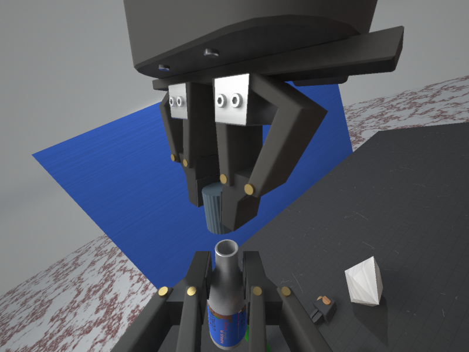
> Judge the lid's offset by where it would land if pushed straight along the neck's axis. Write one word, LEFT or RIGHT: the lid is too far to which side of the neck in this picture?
LEFT
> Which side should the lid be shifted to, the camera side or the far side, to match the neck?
The camera side, 6 mm.
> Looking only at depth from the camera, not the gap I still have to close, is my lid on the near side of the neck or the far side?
It's on the far side.
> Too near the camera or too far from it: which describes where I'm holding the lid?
Too far from it.
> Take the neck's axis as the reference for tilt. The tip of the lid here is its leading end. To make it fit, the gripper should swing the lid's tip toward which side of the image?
Left
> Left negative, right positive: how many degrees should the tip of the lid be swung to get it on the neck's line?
-4°
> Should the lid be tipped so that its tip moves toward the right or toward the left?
Its tip should move toward the left.
